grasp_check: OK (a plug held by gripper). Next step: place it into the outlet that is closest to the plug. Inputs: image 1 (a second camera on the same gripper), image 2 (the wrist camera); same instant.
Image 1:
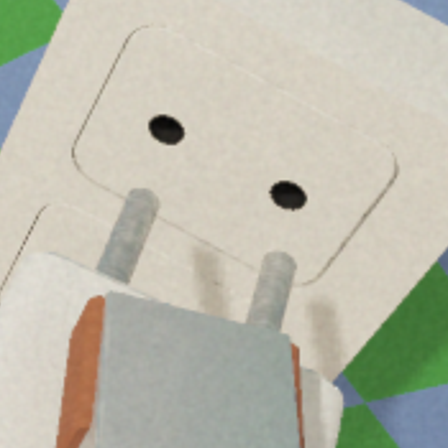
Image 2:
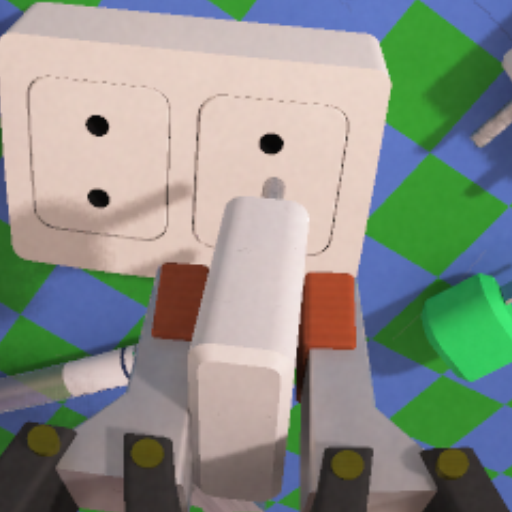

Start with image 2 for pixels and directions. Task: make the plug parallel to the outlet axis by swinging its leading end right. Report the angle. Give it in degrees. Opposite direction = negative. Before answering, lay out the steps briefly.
Leading end at [272, 222]
50 mm back along its center line: [241, 413]
If it were straight, that would be at [266, 405]
The difference has a component of 24.4 px left
At about 6.56 px/mm, that's 24.4 / 6.56 = 3.7 mm
Its rear end leans asin(3.7 / 50) = 4° that way, so its leading end points right
=> -4
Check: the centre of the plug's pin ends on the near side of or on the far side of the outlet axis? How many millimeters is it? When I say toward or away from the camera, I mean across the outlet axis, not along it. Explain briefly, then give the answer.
Image 2: leading end at [272, 222], outlet at [267, 181]
Image 1: leading end at [213, 228], outlet at [227, 162]
Let g be the gap along the axis, d the offset away from image 2's camera, and s the offset to the right in image 2
s ≈ 1.4 mm
In image 2 it looks 8.4 mm out along the axis: 0.53 g + 0.85 d - 0.01 s = 8.4
In image 1 it looks 8.3 mm out along the axis: 0.68 g + 0.05 d - 0.73 s = 8.3
Solving: g = 13.6 mm, d = 1.4 mm
=> 1.4 mm to the far side
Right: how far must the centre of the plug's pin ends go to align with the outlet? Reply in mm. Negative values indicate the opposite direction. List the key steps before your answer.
Leading end at [272, 222], outlet at [267, 181]
Gap along the axis ≈ 13.6 mm
Pushed straight in, it lands at [273, 187]
Its miss has a component of 6.3 px right
Scale that way ≈ 4.53 px/mm
Offset = 6.3 / 4.53 = 1.4 mm
=> -1.4
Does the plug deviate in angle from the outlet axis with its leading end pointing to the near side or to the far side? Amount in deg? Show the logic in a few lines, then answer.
If it were straight, the plug would be seen about 35° from end-on
It's seen about 38° from end-on
Its rear end leans 38 - 35 = 3° to the far side, so its leading end points to the near side
=> 3° to the near side
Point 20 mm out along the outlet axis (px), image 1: [184, 266]
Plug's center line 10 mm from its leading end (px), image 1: [191, 290]
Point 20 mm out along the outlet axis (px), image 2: [264, 234]
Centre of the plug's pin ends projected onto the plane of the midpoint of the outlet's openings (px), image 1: [240, 160]
